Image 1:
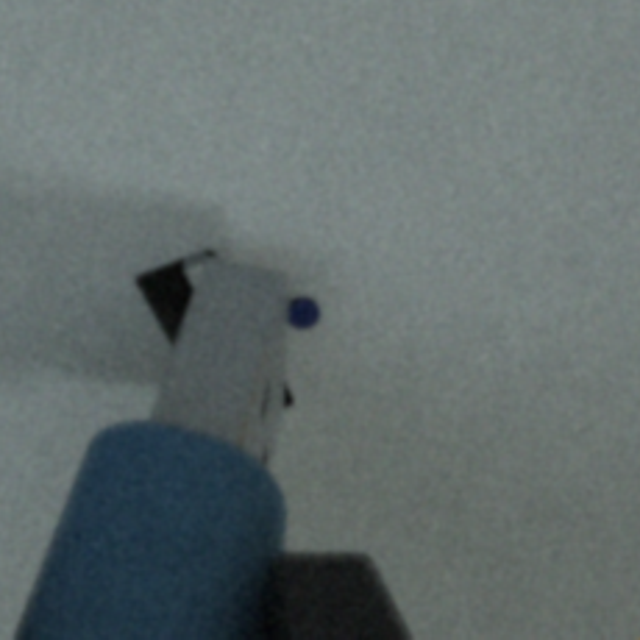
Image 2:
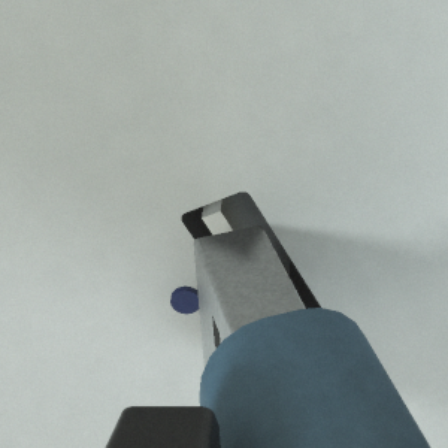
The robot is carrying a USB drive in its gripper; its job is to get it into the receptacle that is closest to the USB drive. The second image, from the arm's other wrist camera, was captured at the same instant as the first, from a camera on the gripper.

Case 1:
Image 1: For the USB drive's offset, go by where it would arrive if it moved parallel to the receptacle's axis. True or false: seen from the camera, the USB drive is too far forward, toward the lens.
True

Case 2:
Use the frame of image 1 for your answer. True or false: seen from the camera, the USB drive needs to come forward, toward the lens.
False

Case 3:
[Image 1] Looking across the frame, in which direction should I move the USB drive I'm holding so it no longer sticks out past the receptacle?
To the left.

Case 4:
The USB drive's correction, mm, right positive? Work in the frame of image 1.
-1.7 mm
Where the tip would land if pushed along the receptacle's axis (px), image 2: (236, 293)
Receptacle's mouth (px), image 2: (257, 271)
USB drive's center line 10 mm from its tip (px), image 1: (199, 493)
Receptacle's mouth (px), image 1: (216, 342)

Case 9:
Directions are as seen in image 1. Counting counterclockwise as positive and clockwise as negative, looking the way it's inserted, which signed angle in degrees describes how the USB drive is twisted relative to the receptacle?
-25°

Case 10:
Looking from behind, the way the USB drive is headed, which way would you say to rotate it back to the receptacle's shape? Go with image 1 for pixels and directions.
Counterclockwise.
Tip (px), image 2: (234, 313)

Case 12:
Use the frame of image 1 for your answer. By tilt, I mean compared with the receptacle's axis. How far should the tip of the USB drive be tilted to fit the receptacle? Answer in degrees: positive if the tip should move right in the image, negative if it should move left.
-20°

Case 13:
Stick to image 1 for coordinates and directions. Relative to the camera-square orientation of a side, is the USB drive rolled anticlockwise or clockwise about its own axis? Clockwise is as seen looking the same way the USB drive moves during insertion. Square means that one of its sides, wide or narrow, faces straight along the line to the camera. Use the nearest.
Anticlockwise
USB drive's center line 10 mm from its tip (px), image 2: (277, 416)

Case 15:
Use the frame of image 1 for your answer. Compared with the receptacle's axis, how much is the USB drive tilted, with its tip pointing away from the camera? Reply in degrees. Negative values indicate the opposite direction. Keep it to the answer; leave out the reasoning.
-8

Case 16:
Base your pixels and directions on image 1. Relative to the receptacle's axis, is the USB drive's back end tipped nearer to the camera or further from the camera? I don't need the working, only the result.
Further
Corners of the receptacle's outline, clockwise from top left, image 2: (178, 215), (246, 189), (333, 325), (267, 348)
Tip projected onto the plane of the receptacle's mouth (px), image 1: (243, 316)
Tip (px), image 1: (246, 337)
